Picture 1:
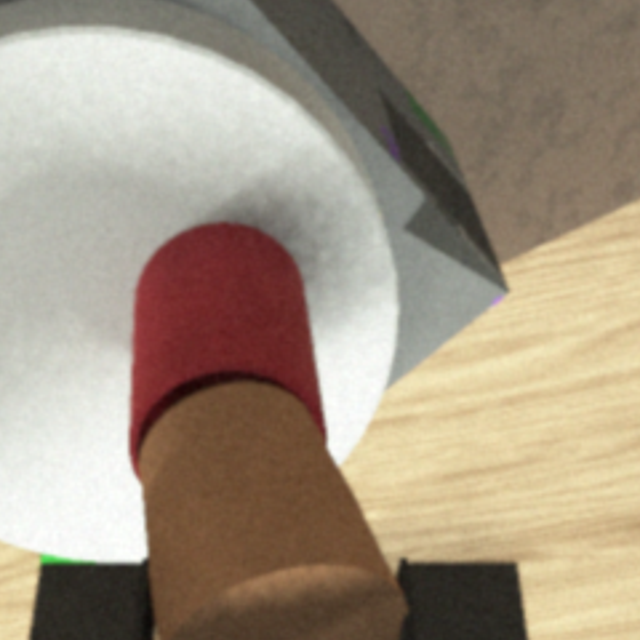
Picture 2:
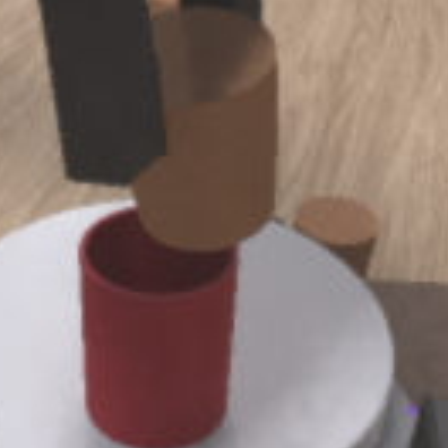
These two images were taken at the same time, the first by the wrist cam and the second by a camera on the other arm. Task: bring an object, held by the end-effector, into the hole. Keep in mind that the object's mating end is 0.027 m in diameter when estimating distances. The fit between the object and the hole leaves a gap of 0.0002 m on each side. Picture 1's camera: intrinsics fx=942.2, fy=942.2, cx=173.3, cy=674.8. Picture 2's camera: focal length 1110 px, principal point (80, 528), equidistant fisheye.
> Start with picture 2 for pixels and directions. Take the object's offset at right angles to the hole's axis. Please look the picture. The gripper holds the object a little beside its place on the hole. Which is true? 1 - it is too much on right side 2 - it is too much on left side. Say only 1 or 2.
1
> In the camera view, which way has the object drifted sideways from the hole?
To the right
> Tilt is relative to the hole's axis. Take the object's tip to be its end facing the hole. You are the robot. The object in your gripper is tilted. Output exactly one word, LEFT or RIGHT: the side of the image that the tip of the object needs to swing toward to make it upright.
LEFT
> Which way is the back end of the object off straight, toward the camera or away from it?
Toward the camera, by 7°.
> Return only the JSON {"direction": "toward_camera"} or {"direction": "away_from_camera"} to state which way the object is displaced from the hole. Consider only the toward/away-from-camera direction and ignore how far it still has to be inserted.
{"direction": "toward_camera"}
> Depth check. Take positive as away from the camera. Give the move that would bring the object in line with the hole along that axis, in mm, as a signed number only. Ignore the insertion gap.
+3.3
